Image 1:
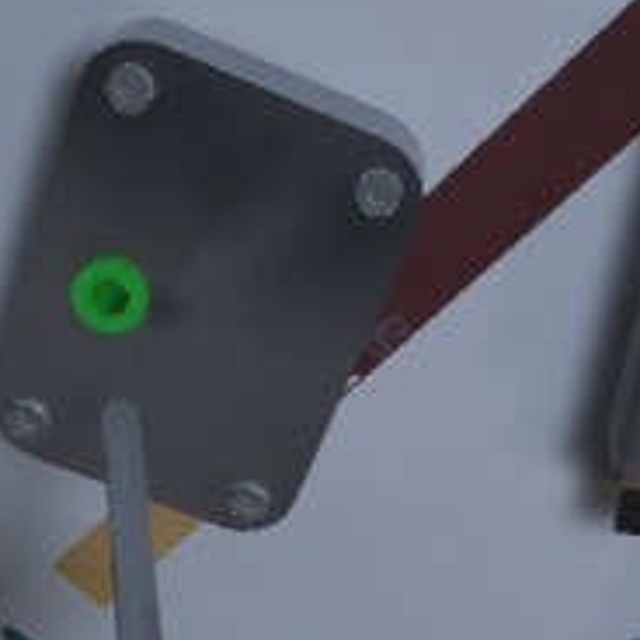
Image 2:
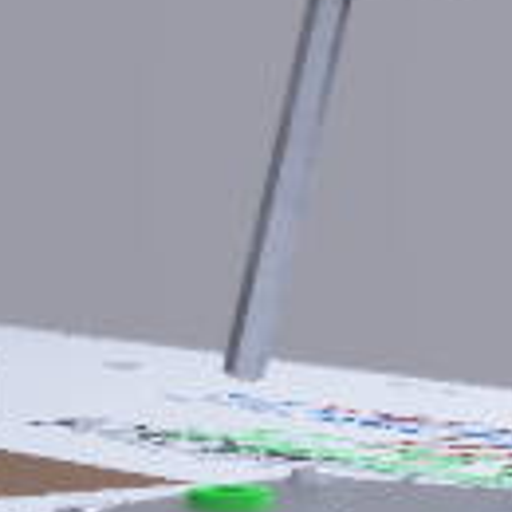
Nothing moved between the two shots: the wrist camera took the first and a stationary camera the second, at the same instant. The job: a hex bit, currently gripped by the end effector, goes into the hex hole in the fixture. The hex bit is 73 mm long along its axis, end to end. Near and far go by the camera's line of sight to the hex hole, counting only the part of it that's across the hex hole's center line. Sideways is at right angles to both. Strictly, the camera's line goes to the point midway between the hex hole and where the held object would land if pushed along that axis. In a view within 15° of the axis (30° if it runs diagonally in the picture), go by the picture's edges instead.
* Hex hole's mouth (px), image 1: (108, 297)
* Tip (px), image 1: (119, 413)
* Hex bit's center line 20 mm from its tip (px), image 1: (129, 520)
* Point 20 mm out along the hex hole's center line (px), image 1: (71, 374)
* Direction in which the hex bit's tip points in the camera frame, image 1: [-0.16, -0.65, 0.74]
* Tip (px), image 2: (242, 376)
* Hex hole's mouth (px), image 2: (229, 489)
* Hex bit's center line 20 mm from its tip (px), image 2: (285, 191)
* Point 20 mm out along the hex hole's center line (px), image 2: (232, 301)
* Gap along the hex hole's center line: 12.8 mm
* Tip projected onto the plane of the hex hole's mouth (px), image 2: (240, 499)
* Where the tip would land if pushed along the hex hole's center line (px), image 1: (140, 363)
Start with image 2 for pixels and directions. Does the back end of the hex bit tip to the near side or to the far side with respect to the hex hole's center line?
Near side
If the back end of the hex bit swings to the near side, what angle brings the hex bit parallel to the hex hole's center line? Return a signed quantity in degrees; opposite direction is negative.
-8
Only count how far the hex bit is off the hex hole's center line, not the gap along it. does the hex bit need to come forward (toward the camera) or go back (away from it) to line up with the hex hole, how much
back, 8.6 mm
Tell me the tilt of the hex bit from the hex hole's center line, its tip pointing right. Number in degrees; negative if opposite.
-11
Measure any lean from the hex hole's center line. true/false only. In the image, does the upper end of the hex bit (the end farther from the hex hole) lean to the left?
false
